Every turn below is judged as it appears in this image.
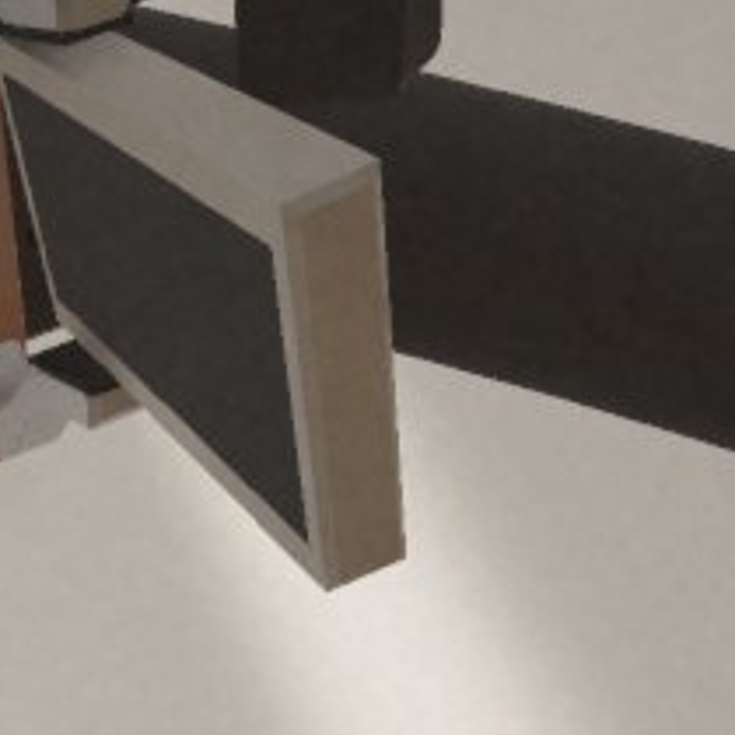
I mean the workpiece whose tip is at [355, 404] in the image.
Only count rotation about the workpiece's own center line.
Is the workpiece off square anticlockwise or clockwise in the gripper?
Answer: anticlockwise
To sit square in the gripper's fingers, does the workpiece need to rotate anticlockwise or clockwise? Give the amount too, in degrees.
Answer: clockwise, 9 deg
